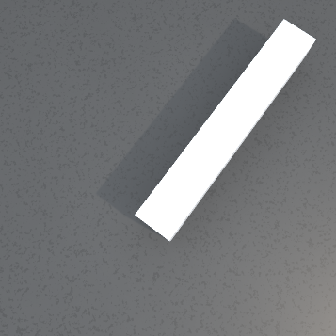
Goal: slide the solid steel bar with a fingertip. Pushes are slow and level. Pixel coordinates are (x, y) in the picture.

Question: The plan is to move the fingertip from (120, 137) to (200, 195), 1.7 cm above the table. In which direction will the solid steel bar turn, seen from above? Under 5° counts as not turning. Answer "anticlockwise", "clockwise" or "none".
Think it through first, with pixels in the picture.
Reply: In the picture, it goes mostly right.
The center of mass is at (227, 129).
The push's line passes below the center of mass.
Pushing right, below the center of mass, turns it counterclockwise.
Answer: anticlockwise
